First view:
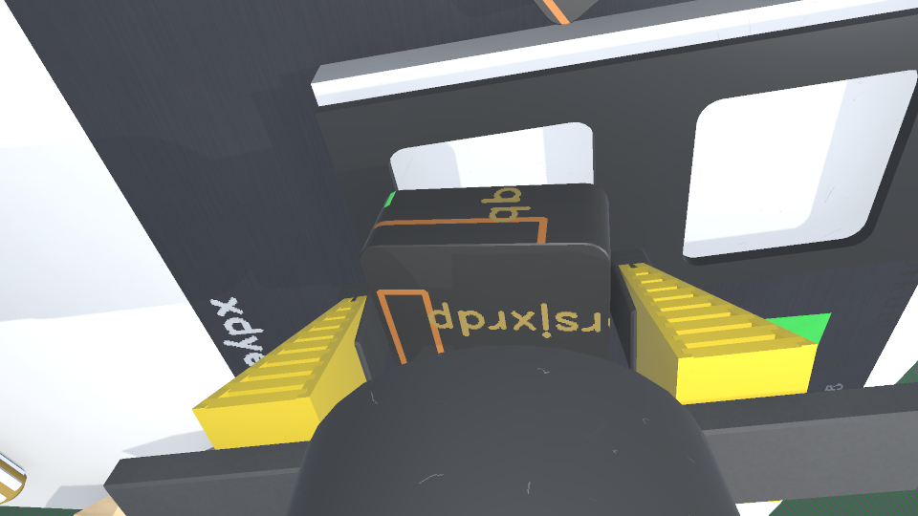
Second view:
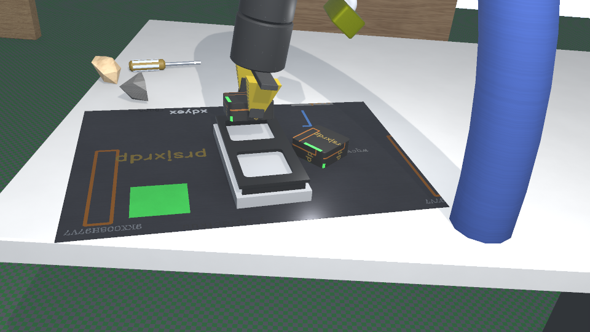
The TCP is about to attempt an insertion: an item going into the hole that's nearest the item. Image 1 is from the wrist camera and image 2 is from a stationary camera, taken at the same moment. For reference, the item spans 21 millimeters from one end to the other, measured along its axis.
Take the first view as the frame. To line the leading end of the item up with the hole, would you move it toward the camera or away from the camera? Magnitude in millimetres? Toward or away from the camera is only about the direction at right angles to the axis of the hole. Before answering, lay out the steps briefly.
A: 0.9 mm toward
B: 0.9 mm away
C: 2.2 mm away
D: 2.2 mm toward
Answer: The first view: leading end at (502,271), hole at (500,220)
The second view: leading end at (247,114), hole at (249,129)
Let g be the gap along the axis, d the offset away from the first view's camera, and s the offset to the right in the first view
s ≈ -0.7 mm
In the first view it looks 12.9 mm out along the axis: 0.59 g + 0.81 d = 12.9
In the second view it looks 16.9 mm out along the axis: 0.89 g - 0.08 d - 0.46 s = 16.9
Solving: g = 18.8 mm, d = 2.2 mm
Final answer: D
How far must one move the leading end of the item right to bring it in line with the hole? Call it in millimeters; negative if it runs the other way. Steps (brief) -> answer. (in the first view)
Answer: Leading end at (502,271), hole at (500,220)
Gap along the axis ≈ 18.8 mm
Pushed straight in, it lands at (498,227)
Its miss has a component of 2.7 px left
Scale that way ≈ 3.62 px/mm
Offset = 2.7 / 3.62 = 0.7 mm
Final answer: +0.7
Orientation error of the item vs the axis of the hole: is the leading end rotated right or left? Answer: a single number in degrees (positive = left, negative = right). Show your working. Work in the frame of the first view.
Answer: Leading end at (502,271)
20 mm back along its center line: (491,330)
If it were straight, that would be at (507,330)
The difference has a component of 15.9 px left
At about 4.45 px/mm, that's 15.9 / 4.45 = 3.6 mm
Its back end leans asin(3.6 / 20) = 10° that way, so its leading end points right
Final answer: -10
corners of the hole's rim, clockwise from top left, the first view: (383,151), (594,118), (597,278), (427,300)
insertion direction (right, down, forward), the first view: [-0.01, -0.64, 0.77]
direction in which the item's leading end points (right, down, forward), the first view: [0.17, -0.65, 0.74]
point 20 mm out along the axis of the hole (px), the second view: (250,113)
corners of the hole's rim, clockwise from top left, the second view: (224,120), (266,117), (276,138), (231,141)
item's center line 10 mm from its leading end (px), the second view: (247,106)
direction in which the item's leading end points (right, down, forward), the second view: [-0.03, 0.93, 0.37]
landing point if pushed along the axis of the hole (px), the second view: (247,128)
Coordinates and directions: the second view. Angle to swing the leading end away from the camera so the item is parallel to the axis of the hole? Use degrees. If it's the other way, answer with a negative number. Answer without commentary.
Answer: +10
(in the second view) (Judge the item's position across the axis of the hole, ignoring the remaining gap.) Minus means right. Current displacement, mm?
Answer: 2.3 mm
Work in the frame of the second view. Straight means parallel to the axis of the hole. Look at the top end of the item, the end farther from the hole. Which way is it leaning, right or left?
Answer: Left
